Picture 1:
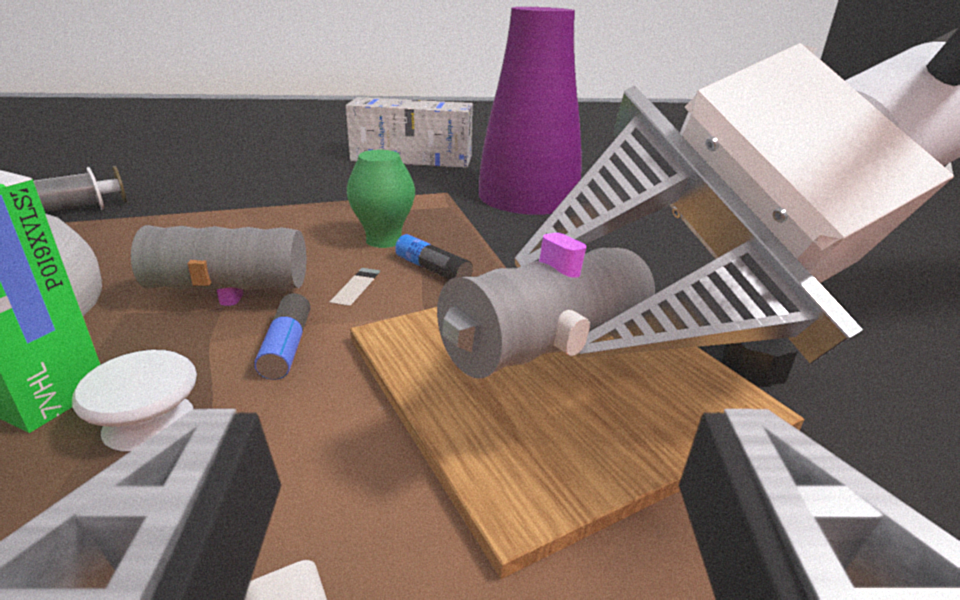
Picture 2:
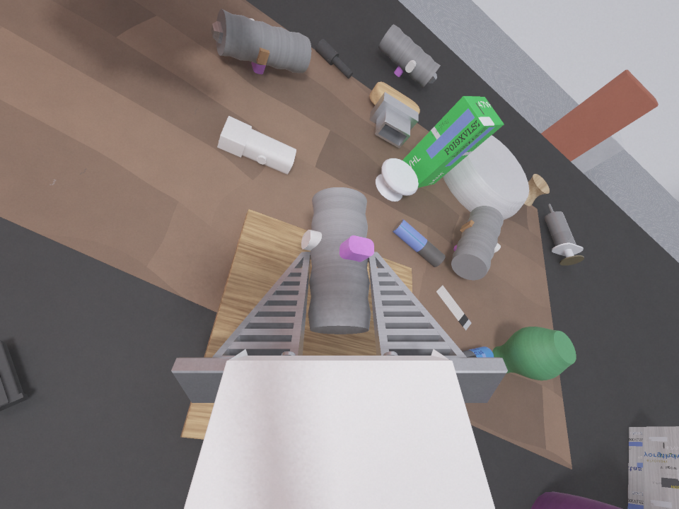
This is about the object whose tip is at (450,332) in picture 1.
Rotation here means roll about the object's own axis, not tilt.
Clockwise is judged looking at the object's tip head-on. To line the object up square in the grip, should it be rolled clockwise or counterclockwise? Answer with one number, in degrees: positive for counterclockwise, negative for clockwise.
-28

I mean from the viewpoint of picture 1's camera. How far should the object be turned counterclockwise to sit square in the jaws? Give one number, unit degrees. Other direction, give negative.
-28

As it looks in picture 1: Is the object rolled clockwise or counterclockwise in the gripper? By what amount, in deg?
counterclockwise, 28 degrees

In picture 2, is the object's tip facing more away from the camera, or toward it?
away
